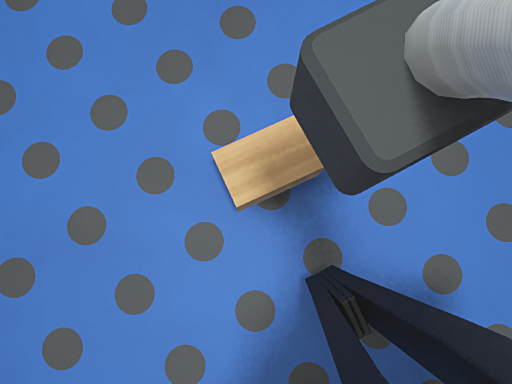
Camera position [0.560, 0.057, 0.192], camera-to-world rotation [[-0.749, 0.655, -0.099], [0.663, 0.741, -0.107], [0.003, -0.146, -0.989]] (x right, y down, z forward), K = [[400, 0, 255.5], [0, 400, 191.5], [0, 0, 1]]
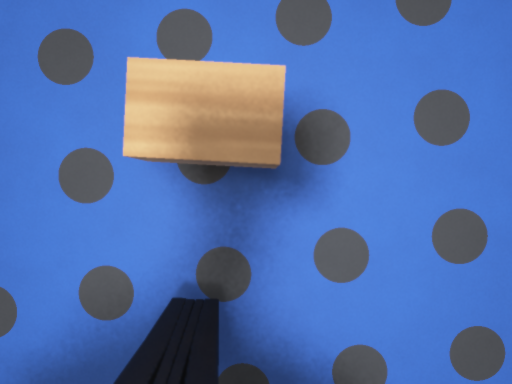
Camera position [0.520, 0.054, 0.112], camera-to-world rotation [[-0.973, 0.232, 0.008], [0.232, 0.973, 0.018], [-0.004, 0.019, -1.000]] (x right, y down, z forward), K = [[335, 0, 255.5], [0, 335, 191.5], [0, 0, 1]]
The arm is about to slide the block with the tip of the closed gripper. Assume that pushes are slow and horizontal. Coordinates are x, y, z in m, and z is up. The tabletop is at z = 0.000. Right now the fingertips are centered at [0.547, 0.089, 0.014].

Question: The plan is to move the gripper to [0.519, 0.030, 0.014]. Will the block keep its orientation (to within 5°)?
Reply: No
